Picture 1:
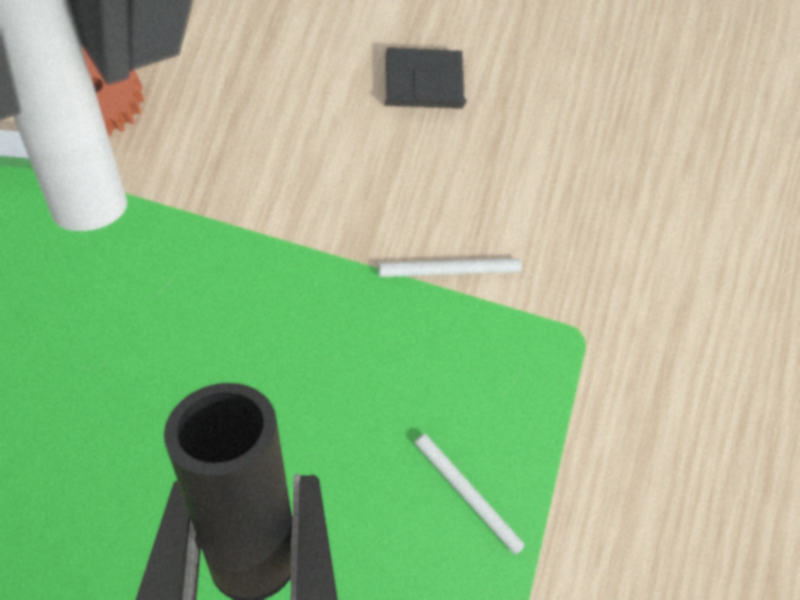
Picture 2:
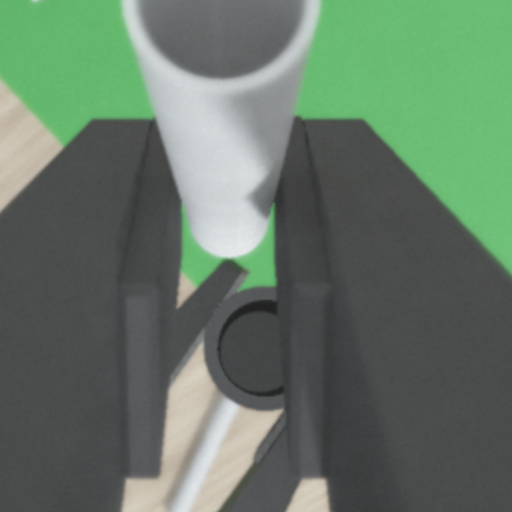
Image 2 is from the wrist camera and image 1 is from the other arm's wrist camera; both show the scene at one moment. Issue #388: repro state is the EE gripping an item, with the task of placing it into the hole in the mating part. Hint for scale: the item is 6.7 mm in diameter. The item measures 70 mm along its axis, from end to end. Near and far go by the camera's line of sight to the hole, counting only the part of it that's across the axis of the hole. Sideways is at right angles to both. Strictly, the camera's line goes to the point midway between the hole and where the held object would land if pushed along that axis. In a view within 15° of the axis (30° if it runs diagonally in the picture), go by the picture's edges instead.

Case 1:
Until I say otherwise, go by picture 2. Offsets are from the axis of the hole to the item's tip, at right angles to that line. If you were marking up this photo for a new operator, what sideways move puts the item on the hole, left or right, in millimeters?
Right, 3.6 mm
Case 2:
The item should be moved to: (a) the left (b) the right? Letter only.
b
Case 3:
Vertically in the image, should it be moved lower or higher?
Lower
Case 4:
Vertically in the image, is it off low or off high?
High
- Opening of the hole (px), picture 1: (220, 426)
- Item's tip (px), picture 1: (89, 207)
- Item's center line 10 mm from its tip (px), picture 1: (57, 113)
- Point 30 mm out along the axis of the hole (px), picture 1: (168, 219)
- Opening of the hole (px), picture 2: (265, 348)
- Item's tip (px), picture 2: (228, 217)
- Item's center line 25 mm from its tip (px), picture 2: (227, 176)
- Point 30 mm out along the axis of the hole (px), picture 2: (273, 342)
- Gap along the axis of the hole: 26.4 mm
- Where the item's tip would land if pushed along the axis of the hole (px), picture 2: (229, 245)
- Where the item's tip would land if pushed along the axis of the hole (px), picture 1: (149, 384)
